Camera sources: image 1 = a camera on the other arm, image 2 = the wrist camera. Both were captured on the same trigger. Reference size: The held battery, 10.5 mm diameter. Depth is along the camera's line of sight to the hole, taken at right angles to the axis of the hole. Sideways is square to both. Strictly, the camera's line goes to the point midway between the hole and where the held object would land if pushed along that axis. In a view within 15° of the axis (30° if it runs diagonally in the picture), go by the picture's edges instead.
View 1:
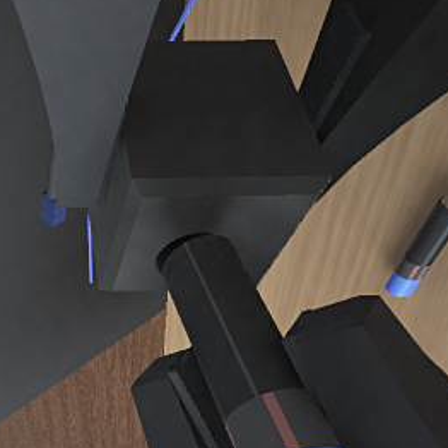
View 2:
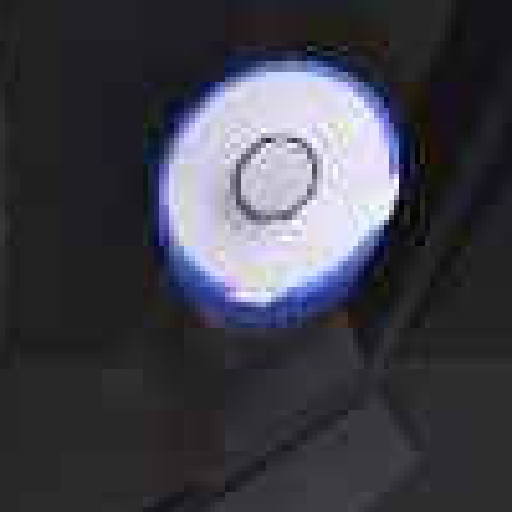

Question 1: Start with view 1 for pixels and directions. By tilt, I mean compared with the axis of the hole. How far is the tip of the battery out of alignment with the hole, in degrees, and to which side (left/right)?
8 degrees, left

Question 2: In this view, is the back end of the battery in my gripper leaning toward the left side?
No

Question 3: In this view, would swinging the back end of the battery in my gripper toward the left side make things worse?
No

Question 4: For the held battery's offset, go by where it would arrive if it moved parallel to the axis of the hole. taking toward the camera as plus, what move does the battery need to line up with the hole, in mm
-7 mm

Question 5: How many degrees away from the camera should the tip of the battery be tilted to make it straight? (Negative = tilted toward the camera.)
-3°

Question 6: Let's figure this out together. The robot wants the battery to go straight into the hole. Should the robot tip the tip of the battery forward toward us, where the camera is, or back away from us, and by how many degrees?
Forward toward us, 3 degrees.
